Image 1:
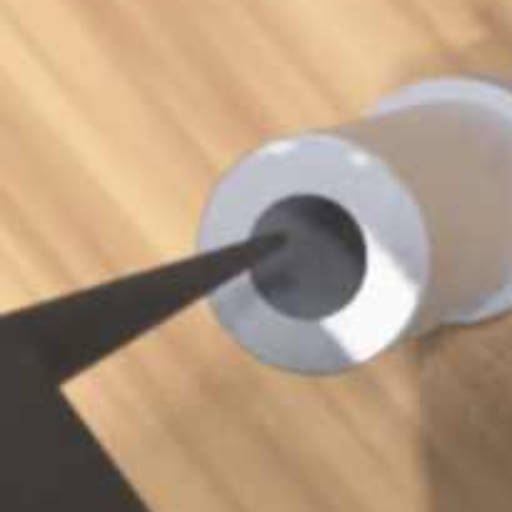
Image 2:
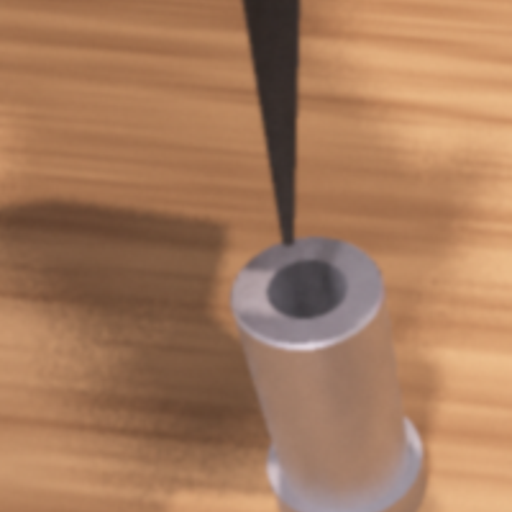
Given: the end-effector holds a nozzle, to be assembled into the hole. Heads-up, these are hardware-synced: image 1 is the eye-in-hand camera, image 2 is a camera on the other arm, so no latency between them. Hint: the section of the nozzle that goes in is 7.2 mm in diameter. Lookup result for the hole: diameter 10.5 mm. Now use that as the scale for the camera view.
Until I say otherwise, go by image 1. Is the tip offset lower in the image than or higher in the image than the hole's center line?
Higher
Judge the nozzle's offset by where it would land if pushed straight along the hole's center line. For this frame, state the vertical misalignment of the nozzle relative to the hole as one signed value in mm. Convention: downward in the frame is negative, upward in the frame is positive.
+2 mm
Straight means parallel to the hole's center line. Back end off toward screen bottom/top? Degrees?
Toward screen bottom, 2.6°
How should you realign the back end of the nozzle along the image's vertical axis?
Tilt it up
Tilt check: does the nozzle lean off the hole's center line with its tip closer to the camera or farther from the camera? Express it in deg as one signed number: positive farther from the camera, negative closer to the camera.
-14.5
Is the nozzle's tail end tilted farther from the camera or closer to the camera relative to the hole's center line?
Farther
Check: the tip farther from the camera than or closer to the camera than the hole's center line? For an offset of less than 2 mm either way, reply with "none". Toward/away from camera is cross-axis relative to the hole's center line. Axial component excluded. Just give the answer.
Closer
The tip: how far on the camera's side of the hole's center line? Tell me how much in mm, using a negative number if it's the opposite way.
4
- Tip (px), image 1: (280, 239)
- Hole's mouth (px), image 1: (306, 257)
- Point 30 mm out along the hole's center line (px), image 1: (142, 321)
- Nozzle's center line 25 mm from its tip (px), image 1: (63, 337)
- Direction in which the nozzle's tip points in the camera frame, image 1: [0.71, -0.33, 0.62]
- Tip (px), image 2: (288, 243)
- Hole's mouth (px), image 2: (307, 288)
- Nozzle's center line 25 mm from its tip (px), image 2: (273, 33)
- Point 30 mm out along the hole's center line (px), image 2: (263, 93)
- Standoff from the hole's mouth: 12 mm
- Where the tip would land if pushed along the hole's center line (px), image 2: (304, 313)
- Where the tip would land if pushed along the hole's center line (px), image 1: (338, 218)
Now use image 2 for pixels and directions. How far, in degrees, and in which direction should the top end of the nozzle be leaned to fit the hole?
7.9° to the left
